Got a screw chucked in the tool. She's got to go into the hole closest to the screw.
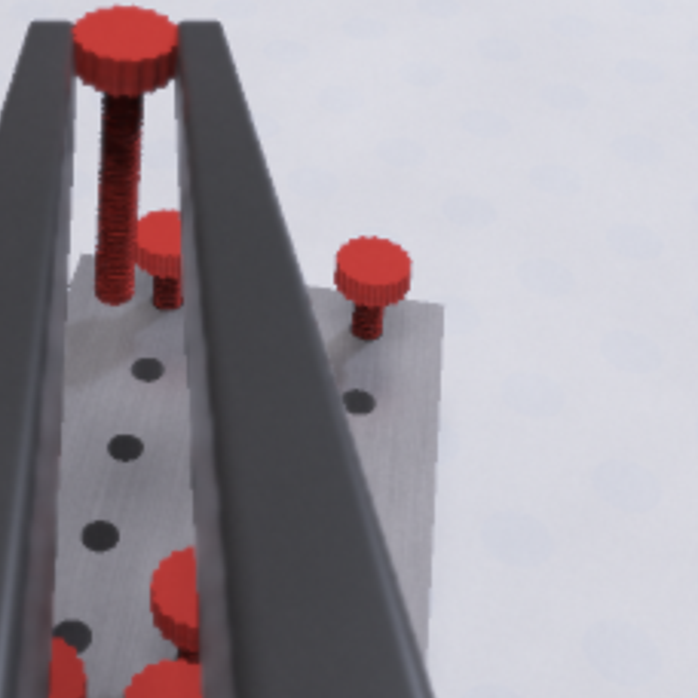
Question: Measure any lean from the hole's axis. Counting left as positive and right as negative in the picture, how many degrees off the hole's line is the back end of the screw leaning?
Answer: -2°
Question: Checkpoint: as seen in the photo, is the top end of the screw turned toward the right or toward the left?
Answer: right
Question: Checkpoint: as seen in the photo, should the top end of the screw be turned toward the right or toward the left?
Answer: left
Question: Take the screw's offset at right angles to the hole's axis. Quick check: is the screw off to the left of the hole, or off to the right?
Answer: It's off to the right.
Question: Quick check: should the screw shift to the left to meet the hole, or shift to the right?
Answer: It should shift to the left.
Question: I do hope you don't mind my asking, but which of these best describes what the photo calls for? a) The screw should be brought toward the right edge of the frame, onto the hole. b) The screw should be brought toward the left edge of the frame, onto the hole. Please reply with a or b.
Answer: b
